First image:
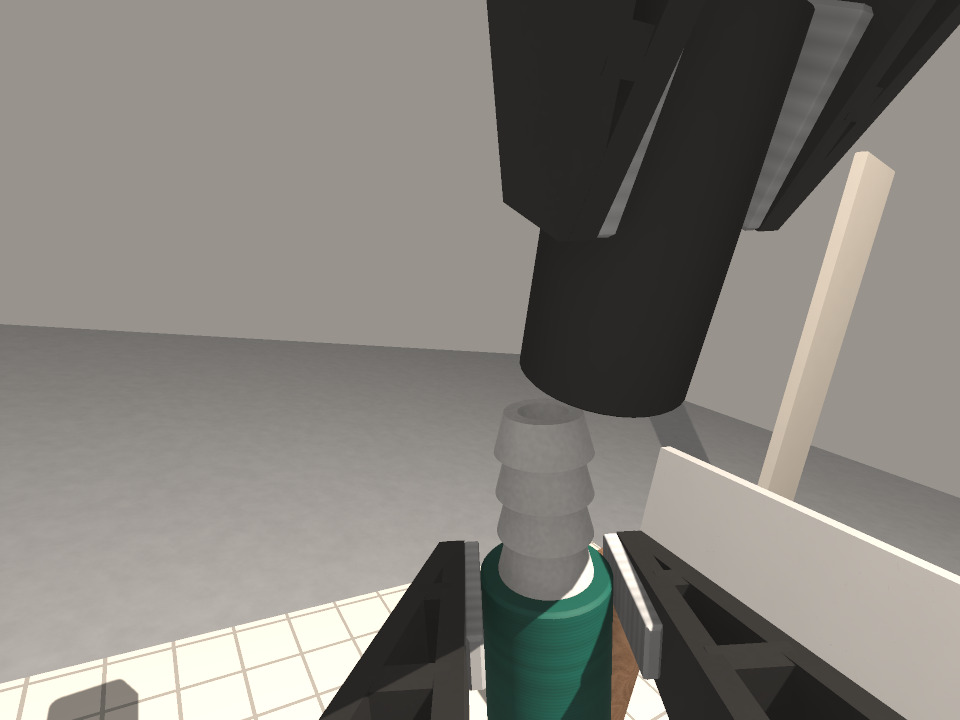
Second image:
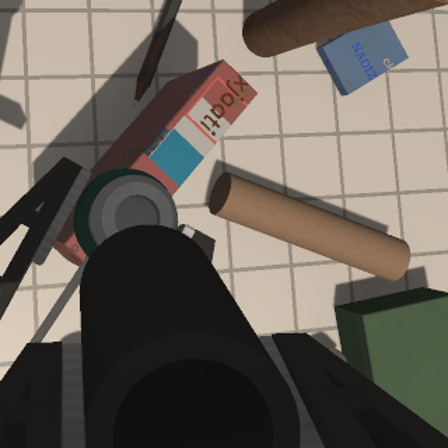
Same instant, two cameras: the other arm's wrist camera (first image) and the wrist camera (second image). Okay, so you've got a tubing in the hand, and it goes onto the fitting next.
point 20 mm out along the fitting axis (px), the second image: [150, 215]
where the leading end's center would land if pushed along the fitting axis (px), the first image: [599, 431]
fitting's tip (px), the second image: [137, 217]
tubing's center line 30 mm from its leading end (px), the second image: [179, 392]
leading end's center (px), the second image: [148, 291]
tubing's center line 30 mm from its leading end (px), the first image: [663, 108]
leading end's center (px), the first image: [600, 373]
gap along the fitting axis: 7.8 mm
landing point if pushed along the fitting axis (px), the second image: [143, 287]

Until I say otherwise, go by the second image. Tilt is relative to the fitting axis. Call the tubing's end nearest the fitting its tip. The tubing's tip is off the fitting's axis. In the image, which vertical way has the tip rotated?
Up

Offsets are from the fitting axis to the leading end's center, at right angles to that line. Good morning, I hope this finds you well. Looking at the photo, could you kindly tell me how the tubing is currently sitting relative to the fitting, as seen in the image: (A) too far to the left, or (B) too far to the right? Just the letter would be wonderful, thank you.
B
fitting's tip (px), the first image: [542, 410]

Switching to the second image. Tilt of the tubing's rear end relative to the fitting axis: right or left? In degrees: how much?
right, 1 degree

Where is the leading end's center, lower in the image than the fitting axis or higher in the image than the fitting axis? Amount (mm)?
lower, 10.9 mm

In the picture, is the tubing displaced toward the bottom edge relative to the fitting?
Yes
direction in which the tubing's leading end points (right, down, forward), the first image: [-0.10, 0.89, 0.45]

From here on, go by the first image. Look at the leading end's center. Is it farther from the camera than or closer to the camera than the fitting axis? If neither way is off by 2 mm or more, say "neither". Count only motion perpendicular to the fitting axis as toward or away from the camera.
closer

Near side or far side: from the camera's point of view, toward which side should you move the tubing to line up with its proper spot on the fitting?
Far side
